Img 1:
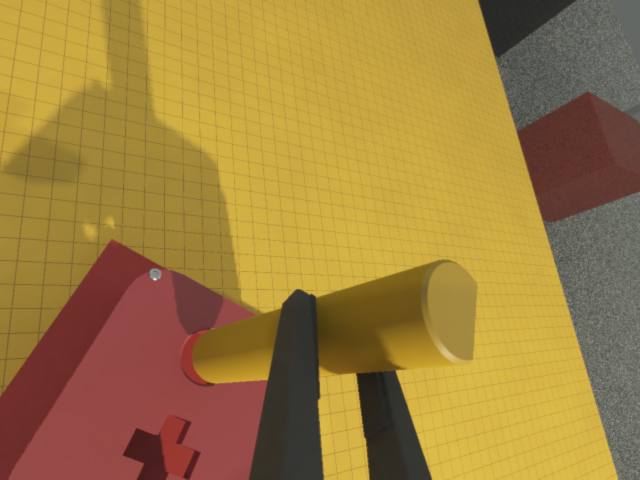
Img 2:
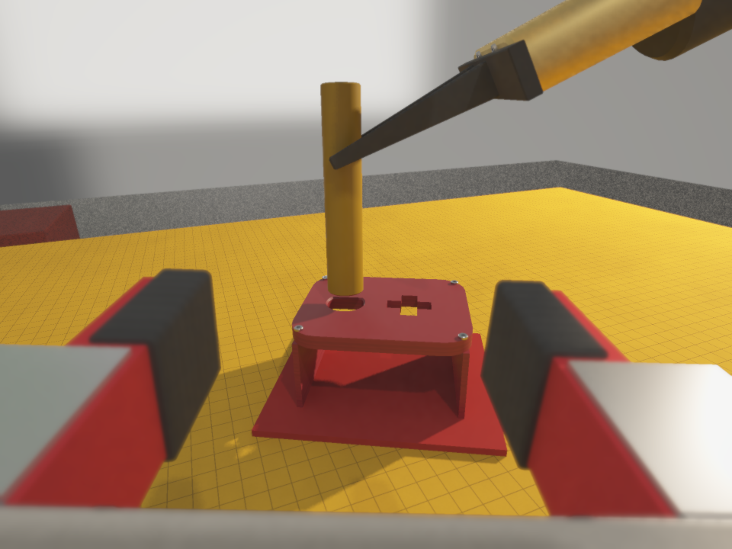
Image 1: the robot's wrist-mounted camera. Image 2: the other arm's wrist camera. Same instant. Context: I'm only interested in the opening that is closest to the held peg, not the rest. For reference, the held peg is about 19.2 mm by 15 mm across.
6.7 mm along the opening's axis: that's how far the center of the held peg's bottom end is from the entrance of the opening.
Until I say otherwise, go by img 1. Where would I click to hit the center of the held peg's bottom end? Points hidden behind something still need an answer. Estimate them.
[217, 355]
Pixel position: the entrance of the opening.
[208, 356]
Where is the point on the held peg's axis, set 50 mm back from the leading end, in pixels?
[294, 340]
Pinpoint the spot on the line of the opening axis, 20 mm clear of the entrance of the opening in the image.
[229, 350]
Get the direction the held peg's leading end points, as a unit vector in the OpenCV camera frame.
[-0.60, 0.28, 0.75]
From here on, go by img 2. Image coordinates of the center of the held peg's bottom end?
[345, 290]
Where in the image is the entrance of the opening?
[345, 302]
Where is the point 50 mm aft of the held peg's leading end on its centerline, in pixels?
[343, 197]
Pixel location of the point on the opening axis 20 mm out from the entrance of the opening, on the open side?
[344, 268]
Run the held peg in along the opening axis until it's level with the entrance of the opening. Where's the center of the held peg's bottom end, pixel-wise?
[345, 301]
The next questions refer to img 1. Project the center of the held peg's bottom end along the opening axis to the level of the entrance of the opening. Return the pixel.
[210, 357]
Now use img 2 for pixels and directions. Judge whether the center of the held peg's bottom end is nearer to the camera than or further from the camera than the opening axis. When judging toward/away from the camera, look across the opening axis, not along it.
further
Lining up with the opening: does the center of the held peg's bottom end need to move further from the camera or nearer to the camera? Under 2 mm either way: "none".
none
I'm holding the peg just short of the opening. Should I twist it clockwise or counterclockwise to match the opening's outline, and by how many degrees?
Clockwise, 4 degrees.
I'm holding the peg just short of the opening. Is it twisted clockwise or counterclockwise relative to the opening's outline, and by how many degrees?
Counterclockwise, 4 degrees.
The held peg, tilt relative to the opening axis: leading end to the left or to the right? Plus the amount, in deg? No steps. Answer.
left, 1°
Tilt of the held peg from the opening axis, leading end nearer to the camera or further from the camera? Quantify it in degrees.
nearer, 4°
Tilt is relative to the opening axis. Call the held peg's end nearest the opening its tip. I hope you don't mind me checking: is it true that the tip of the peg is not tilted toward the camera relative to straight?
No
